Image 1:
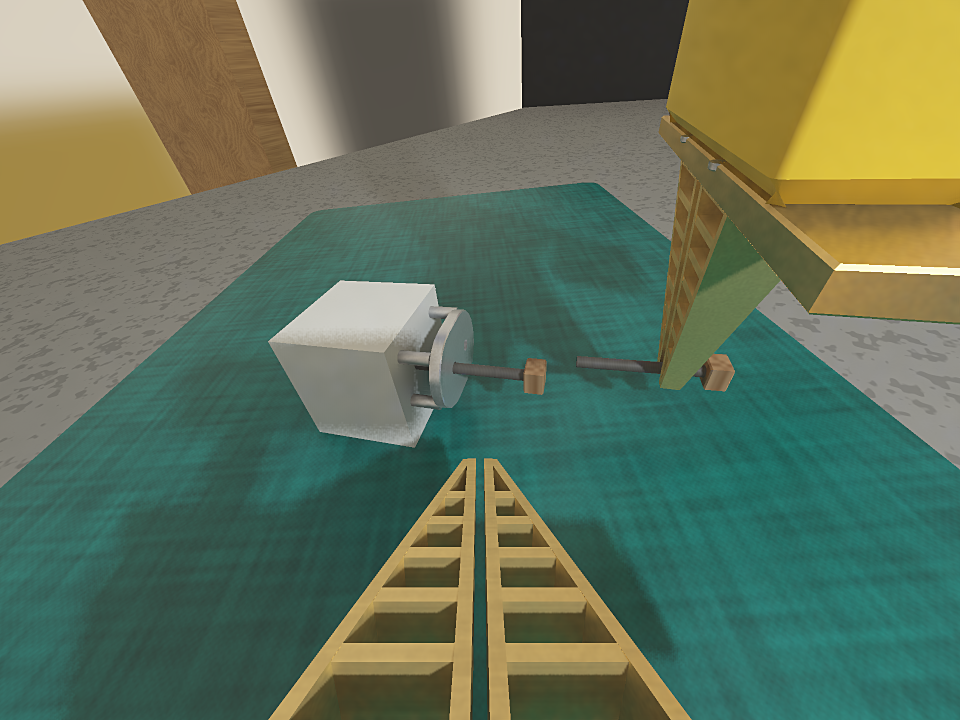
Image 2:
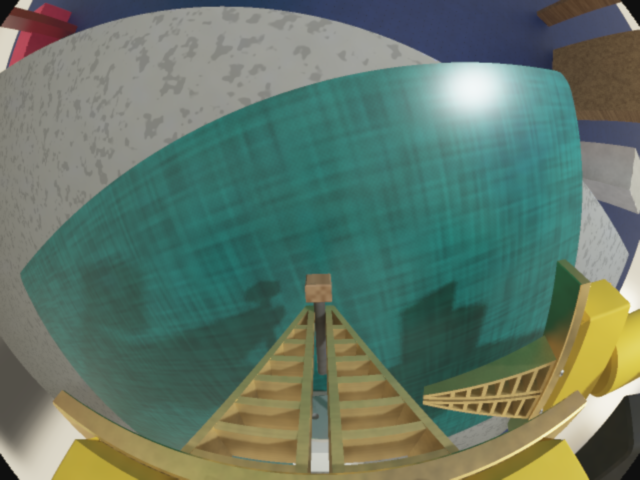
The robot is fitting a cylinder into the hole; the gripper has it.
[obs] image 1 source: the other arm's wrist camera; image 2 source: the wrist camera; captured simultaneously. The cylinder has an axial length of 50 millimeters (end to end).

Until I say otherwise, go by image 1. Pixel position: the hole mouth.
(465, 345)
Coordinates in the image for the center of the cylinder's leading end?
(576, 361)
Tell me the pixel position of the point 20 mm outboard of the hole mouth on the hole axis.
(513, 349)
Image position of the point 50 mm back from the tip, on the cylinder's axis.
(726, 372)
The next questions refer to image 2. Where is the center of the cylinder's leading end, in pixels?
(322, 371)
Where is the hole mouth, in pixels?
(315, 416)
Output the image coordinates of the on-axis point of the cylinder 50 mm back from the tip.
(318, 279)
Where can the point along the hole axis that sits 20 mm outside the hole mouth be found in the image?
(314, 399)
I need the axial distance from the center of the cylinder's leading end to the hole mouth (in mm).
44.9 mm
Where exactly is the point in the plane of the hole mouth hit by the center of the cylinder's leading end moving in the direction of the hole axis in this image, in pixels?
(321, 416)
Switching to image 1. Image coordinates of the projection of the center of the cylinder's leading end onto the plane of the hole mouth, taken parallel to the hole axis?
(462, 351)
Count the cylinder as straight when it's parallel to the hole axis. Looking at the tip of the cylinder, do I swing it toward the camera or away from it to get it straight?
Away
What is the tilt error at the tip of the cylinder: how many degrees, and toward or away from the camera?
2° toward the camera
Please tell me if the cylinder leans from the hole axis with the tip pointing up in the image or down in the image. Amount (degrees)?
down, 1°
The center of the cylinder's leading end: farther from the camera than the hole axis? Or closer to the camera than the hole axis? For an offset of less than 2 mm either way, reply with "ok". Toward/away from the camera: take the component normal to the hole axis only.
closer
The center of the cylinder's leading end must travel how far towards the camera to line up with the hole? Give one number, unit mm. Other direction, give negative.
-3.0
